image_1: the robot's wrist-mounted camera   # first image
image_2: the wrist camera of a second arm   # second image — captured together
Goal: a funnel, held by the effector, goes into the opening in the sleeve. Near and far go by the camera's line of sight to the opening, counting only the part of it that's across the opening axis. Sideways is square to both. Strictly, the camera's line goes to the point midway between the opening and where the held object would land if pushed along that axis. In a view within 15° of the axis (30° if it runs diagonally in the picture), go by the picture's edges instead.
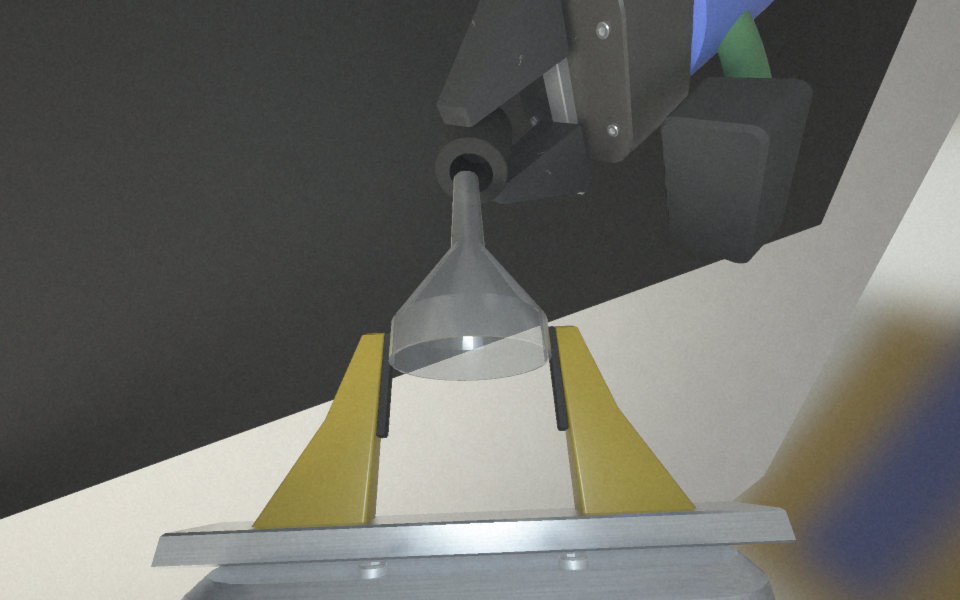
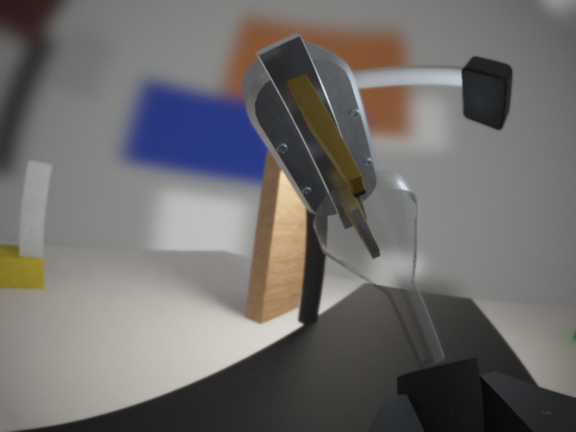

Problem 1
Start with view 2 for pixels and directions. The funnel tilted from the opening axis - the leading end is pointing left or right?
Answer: Right
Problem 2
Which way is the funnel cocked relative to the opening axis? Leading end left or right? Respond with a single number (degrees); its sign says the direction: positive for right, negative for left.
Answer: 12.4
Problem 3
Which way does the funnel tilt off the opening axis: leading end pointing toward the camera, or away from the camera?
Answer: Away
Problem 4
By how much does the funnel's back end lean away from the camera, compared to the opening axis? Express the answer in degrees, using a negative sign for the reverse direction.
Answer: -10.3
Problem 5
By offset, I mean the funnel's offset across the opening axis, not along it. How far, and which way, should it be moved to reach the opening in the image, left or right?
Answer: 1.3 mm right
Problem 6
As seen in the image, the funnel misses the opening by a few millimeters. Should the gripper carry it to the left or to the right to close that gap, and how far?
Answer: To the right, 1.3 mm
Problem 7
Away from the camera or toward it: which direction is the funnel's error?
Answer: Away from the camera.
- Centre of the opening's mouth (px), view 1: (471, 174)
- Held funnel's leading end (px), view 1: (466, 180)
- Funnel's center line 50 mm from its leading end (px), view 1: (469, 314)
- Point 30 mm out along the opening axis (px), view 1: (457, 230)
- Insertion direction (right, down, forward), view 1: [0.11, -0.77, 0.63]
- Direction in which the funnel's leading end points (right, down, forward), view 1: [-0.04, -0.90, 0.43]
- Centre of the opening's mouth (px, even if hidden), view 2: (437, 368)
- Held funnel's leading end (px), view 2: (432, 364)
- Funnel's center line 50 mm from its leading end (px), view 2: (377, 238)
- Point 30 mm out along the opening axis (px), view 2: (422, 284)
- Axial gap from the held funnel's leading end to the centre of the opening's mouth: 2.1 mm
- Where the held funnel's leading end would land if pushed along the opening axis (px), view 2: (433, 370)
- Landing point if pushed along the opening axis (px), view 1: (466, 176)
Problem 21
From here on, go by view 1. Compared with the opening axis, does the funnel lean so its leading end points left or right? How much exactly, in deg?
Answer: Left, 11.4°
